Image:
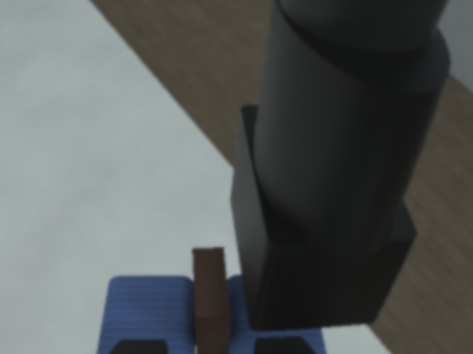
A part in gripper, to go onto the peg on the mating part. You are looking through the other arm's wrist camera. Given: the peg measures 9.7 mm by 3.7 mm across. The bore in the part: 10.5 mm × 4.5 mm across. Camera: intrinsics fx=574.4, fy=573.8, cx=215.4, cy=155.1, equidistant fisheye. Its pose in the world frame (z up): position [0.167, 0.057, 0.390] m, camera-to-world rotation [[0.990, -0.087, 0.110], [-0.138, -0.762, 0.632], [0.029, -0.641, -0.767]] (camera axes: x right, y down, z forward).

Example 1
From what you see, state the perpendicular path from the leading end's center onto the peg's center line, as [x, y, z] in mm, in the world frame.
[-10.1, -1.2, 0.2]
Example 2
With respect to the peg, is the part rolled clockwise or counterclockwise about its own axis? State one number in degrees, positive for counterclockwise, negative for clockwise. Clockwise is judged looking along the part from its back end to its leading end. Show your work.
Across its leading end, its midline runs from (238, 258) to (356, 253)
Matched to the peg, that would run from (237, 257) to (356, 255)
So it's rolled about 2° counterclockwise
Final answer: 2
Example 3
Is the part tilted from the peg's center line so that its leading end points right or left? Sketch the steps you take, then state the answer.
Leading end at (298, 256)
20 mm back along its center line: (335, 110)
If it were straight, that would be at (320, 107)
The difference has a component of 15.5 px right
At about 11.14 px/mm, that's 15.5 / 11.14 = 1.4 mm
Its back end leans asin(1.4 / 20) = 4° that way, so its leading end points left
Final answer: Left
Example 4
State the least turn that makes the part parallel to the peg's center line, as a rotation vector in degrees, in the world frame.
[-2, -4, 1]
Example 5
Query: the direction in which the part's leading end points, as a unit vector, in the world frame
[-0.06, -0.16, -0.98]
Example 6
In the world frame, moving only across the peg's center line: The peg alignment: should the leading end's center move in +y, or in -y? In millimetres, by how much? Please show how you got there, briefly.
Move right ≈ -9.5 mm, along [0.97, -0.24, 0.05]
Move away from the camera ≈ -3.7 mm, along [0.25, 0.95, -0.19]
y: -9.5 × -0.24 + -3.7 × 0.95 = -1.2 mm
Final answer: 1.2 mm -y
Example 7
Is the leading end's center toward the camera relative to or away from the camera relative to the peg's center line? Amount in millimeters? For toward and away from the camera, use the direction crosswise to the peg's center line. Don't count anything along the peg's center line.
3.7 mm away
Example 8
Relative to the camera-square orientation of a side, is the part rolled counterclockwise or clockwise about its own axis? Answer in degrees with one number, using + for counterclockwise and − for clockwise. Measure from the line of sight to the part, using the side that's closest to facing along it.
22
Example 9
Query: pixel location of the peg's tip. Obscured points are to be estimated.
(210, 280)
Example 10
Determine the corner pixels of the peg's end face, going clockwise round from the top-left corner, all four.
(191, 248), (224, 246), (230, 315), (194, 317)
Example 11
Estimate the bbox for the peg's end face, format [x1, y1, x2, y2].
[191, 246, 230, 317]
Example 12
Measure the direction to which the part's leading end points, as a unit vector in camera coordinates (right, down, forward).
[-0.07, 0.76, 0.65]
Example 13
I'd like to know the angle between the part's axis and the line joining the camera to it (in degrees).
41
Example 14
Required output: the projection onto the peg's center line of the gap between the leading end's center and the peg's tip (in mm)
0.8
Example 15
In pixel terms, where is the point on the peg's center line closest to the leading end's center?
(210, 275)
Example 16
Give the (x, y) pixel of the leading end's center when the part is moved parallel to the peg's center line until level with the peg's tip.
(297, 261)
